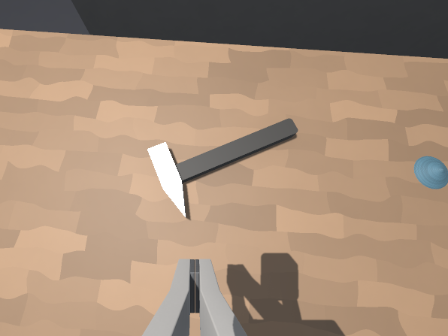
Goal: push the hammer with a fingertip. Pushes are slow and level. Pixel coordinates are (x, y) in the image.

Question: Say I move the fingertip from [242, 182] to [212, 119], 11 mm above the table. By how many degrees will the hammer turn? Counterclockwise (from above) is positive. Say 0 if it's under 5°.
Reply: 45
